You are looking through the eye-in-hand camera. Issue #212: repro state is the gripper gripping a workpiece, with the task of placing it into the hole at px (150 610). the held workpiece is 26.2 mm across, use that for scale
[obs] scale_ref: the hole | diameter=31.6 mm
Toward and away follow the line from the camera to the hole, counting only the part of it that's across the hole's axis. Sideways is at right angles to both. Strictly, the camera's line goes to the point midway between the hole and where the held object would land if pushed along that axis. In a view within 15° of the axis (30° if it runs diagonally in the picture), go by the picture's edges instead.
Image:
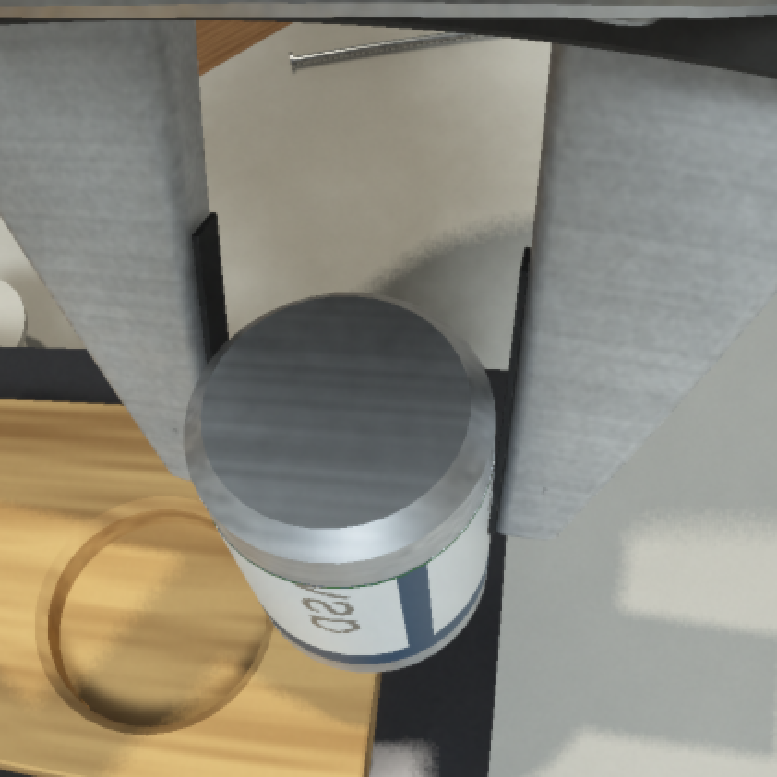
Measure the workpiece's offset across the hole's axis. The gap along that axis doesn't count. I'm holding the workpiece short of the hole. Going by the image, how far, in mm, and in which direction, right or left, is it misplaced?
26.8 mm, right
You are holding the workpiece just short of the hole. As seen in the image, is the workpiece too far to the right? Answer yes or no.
Yes
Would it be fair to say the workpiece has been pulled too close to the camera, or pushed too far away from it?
pulled
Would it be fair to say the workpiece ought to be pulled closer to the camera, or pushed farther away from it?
pushed
